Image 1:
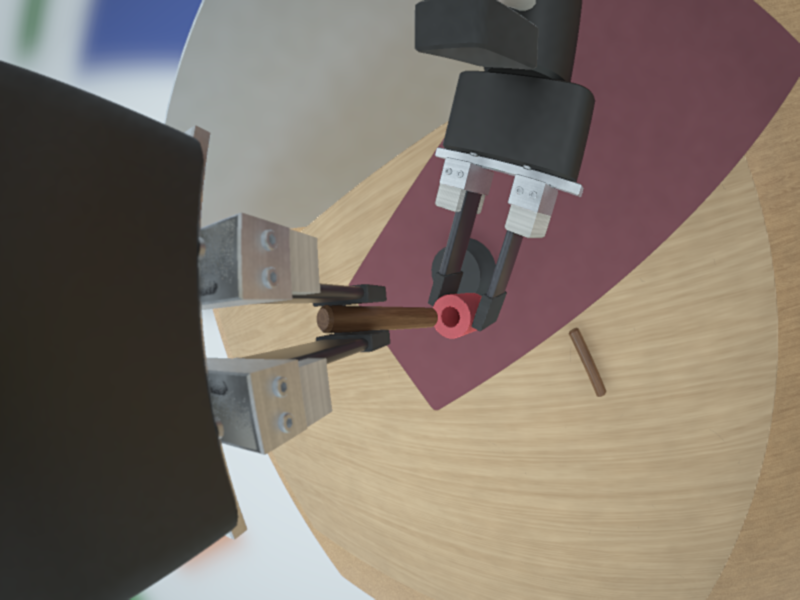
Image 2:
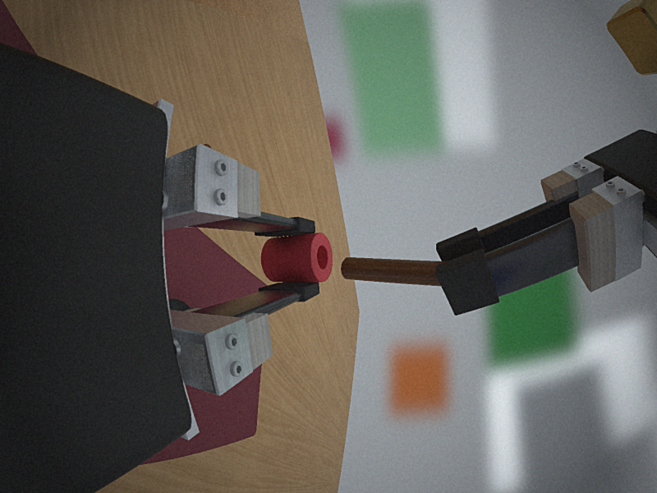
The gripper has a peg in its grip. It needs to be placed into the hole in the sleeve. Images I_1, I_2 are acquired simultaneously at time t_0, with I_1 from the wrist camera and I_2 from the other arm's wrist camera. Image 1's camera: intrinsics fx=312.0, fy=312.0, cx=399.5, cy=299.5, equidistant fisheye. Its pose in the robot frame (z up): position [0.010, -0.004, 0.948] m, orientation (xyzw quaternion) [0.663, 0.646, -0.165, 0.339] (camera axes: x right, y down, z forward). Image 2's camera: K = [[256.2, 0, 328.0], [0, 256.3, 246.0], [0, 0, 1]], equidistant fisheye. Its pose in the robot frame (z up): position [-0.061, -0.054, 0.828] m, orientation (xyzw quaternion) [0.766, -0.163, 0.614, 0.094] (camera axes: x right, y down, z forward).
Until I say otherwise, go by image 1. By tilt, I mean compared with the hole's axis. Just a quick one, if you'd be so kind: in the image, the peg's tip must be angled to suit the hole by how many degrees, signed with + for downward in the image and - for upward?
-5.9°

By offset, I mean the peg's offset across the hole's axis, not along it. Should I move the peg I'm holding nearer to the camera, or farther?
I should move it nearer.

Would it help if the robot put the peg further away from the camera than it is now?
No

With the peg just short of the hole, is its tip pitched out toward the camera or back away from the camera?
Out toward the camera

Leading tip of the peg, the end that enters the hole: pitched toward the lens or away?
Toward the lens
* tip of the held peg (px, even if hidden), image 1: [431, 317]
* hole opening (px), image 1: [450, 316]
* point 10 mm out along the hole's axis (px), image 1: [442, 318]
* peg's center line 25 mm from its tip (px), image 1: [404, 317]
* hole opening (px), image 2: [322, 257]
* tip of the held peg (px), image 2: [344, 267]
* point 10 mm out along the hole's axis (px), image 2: [339, 256]
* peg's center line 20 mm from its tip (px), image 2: [379, 270]
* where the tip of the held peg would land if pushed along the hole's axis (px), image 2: [325, 268]
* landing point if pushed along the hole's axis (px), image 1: [440, 315]

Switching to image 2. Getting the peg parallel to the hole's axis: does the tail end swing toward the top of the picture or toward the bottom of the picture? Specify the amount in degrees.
up, 5.7 degrees

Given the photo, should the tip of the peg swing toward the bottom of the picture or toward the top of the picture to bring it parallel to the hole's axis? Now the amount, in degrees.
down, 5.7 degrees
